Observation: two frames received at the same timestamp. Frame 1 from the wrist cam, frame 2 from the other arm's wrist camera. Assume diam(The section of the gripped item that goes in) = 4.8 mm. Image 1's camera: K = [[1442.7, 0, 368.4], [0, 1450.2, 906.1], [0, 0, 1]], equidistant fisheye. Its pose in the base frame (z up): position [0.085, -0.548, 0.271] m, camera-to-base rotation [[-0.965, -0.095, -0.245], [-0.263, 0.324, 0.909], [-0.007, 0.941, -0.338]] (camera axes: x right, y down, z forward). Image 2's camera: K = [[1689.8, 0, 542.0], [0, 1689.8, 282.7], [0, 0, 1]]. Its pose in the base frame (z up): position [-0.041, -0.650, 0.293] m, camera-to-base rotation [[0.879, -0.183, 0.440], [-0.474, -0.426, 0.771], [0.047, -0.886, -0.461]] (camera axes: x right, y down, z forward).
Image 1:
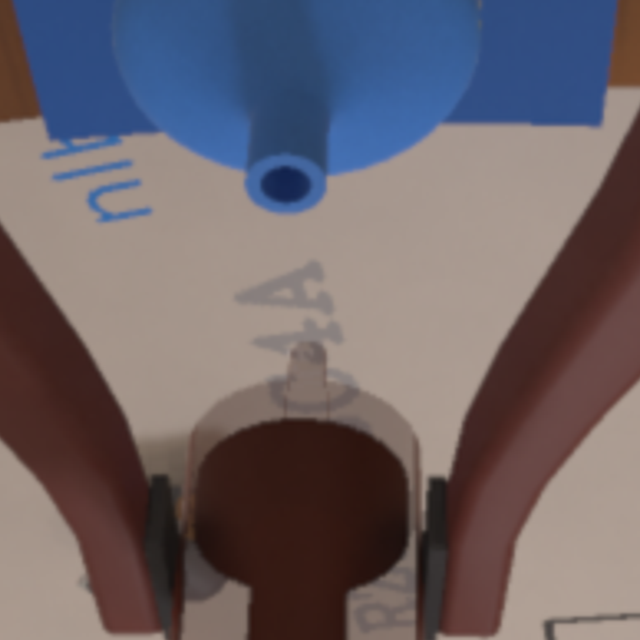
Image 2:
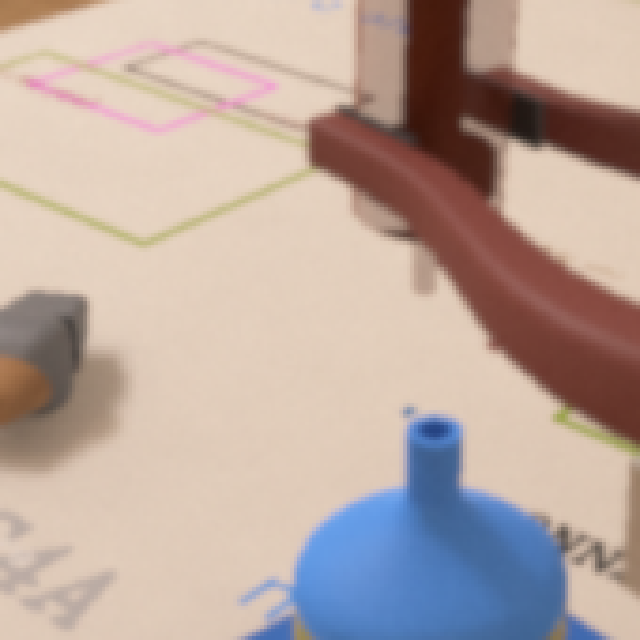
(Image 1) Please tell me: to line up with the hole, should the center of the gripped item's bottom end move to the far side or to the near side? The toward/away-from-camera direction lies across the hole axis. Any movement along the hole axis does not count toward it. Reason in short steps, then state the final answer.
Image 1: tip at (308, 353), hole at (285, 185)
Image 2: tip at (423, 290), hole at (434, 430)
Let g be the gap along the axis, d the offset away from image 1's camera, and s the offset to the right in image 1
s ≈ 3.5 mm
In image 1 it looks 18.1 mm out along the axis: 0.67 g + 0.74 d - 0.01 s = 18.1
In image 2 it looks -2.2 mm across the axis (right is positive): -0.6 d - 0.8 s = -2.2
Solving: g = 28.2 mm, d = -1.0 mm
So: far side
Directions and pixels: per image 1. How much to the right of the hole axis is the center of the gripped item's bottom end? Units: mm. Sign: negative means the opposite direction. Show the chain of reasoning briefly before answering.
Tip at (308, 353), hole at (285, 185)
Gap along the axis ≈ 28.4 mm
Pushed straight in, it lands at (316, 179)
Its miss has a component of 29.9 px right
Scale that way ≈ 8.45 px/mm
Offset = 29.9 / 8.45 = 3.5 mm
So: 3.5
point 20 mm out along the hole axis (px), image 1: (278, 303)
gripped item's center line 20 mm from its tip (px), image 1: (302, 498)
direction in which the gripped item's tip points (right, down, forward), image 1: [0.01, -0.93, 0.38]
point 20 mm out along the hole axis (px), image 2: (436, 327)
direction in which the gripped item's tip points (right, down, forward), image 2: [-0.08, 0.87, 0.49]
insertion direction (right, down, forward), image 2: [-0.05, 0.89, 0.46]
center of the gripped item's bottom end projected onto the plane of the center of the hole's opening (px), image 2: (421, 439)
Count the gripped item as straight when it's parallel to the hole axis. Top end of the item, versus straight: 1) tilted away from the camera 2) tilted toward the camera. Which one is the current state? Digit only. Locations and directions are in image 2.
2
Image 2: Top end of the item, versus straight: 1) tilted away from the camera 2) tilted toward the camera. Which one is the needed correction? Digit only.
1
